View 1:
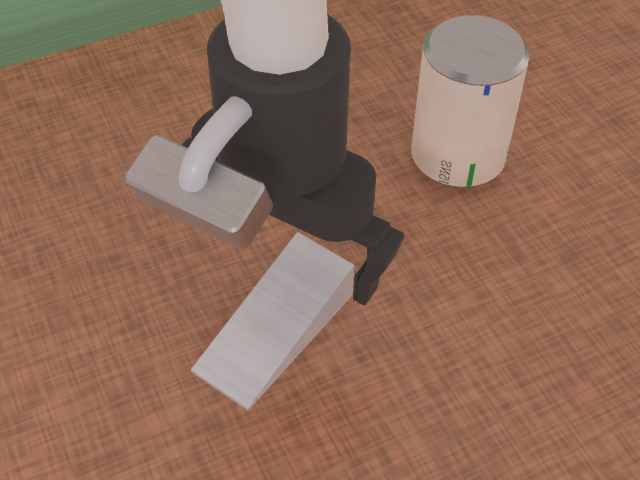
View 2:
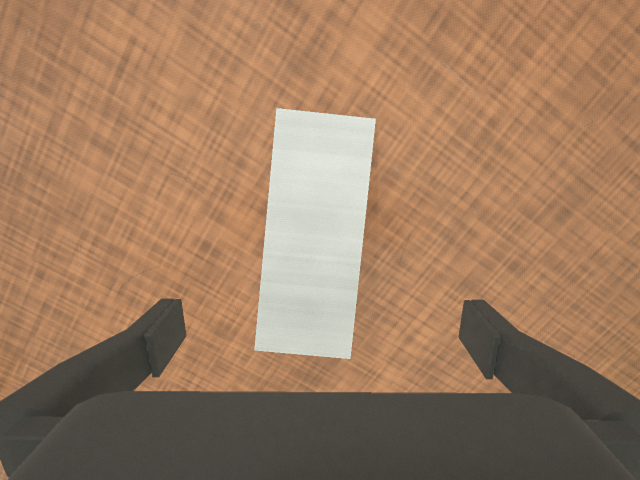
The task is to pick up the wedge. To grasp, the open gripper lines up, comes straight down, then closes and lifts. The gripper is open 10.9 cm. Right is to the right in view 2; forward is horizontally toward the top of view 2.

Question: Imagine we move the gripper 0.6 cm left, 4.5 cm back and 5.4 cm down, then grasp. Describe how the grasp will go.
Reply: A finger catches its edge, and pushes it aside.

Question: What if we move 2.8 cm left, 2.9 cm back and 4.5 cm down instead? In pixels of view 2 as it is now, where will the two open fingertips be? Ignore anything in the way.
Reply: (172, 320) and (371, 321)

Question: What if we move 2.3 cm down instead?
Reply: (204, 290) and (440, 291)
